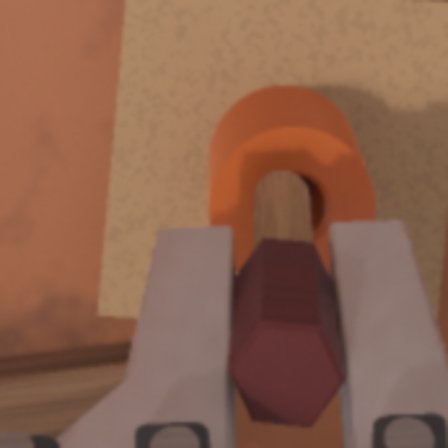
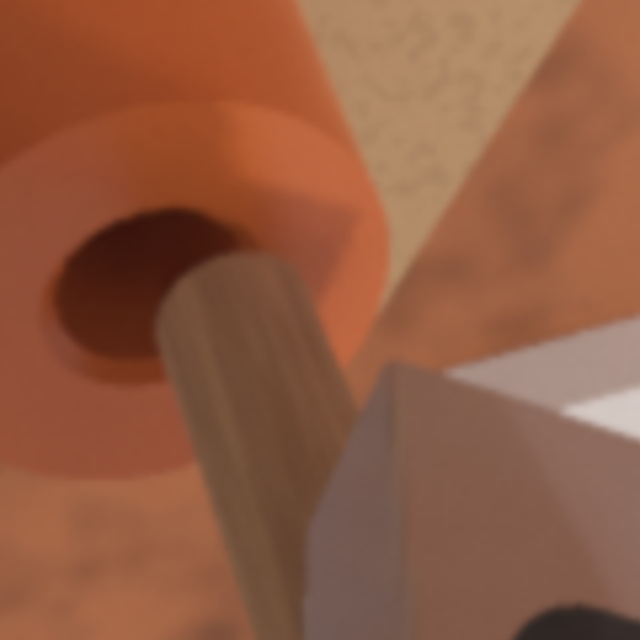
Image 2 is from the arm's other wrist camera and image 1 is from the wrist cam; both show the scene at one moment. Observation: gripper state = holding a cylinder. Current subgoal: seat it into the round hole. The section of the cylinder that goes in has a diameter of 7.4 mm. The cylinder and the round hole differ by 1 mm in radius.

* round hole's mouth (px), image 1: [292, 209]
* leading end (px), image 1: [281, 197]
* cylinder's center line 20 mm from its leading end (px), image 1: [283, 261]
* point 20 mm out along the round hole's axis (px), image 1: [304, 275]
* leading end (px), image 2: [233, 316]
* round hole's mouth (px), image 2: [154, 297]
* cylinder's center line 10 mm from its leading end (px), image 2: [290, 469]
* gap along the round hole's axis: 0.25 cm
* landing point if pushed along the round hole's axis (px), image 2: [221, 278]
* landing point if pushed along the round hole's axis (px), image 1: [280, 190]
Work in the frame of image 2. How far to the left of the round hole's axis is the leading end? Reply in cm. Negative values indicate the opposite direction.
-0.33
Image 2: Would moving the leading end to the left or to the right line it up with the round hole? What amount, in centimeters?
0.33 cm left
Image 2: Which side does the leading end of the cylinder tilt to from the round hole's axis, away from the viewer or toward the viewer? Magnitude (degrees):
2° away
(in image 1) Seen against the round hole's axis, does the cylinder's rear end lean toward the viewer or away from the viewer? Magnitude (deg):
1° toward
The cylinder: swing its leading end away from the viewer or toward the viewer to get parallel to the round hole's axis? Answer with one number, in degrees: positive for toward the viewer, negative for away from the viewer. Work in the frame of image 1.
1
